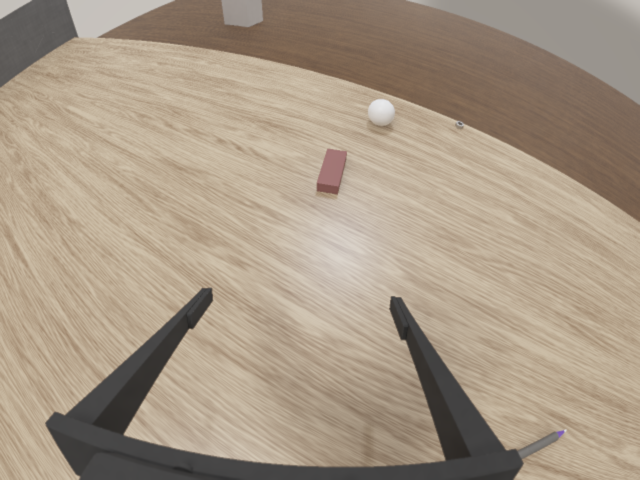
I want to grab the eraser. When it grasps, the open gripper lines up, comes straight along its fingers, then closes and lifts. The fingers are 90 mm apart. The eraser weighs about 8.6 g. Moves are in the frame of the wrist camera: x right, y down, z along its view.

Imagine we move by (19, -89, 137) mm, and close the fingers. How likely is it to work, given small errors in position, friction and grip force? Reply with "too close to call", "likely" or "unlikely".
too close to call
